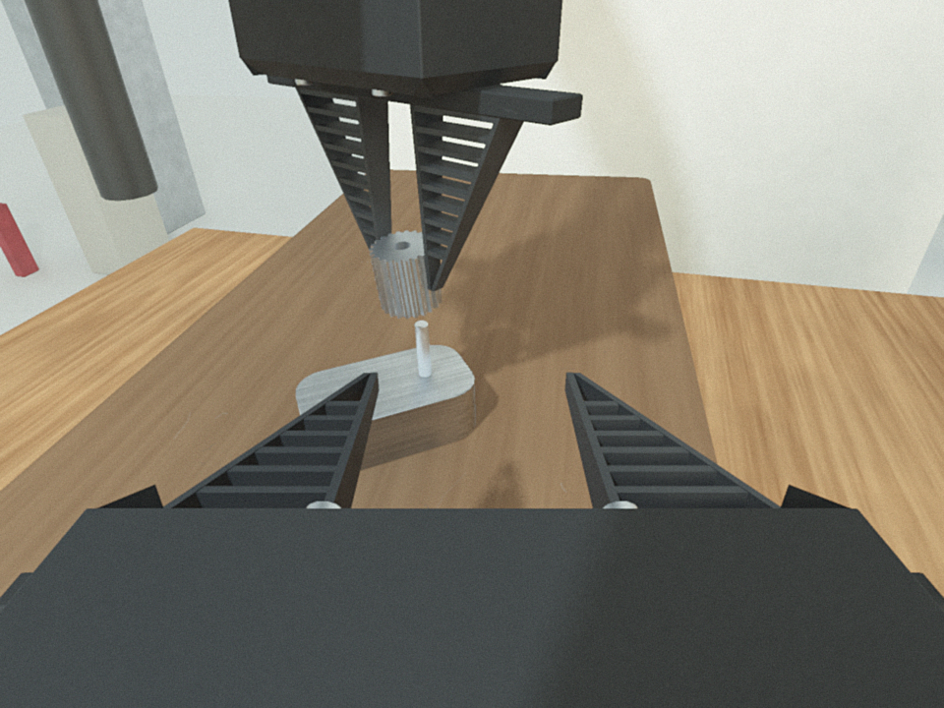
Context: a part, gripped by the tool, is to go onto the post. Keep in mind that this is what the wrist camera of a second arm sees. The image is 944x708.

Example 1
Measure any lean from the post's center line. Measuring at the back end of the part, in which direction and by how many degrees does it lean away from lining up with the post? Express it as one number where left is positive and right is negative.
+4°

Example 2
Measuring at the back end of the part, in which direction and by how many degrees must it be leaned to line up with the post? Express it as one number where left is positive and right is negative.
-4°

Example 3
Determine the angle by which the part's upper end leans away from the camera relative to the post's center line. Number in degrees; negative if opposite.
-4

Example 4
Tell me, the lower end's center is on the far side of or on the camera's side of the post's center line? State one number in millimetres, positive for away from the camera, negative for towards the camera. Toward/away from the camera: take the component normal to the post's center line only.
0.4

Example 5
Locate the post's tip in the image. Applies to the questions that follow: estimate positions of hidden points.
[421, 323]

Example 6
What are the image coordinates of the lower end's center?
[411, 301]

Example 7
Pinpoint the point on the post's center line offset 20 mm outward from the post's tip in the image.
[417, 276]

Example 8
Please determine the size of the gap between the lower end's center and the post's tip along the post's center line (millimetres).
9.8 mm

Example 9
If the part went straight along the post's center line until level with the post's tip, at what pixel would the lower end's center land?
[414, 323]

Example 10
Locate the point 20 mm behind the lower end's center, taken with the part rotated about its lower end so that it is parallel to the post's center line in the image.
[407, 251]

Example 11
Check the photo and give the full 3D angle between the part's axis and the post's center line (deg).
6°
